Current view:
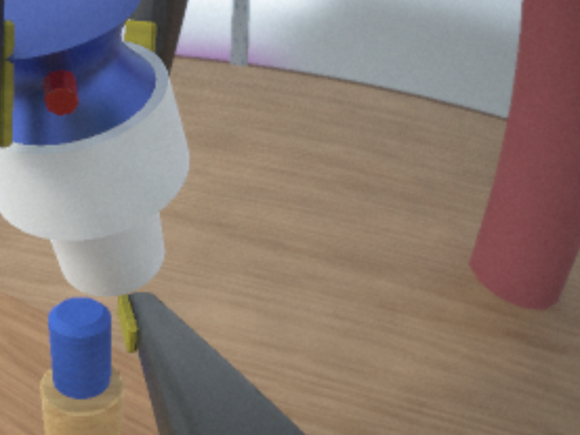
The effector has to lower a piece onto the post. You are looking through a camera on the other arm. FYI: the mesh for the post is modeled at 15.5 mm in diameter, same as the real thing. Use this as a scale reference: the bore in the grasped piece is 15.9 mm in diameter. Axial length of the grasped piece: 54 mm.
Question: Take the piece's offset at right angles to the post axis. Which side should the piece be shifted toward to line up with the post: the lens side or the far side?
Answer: the far side
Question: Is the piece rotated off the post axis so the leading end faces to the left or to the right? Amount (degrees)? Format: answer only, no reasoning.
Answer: Right, 10 degrees
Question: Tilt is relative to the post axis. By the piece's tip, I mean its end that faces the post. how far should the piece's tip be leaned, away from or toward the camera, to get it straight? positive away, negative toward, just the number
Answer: -18°
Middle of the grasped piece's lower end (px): (112, 254)
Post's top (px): (79, 310)
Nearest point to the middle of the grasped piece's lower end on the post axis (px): (75, 224)
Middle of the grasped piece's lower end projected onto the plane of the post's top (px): (111, 345)
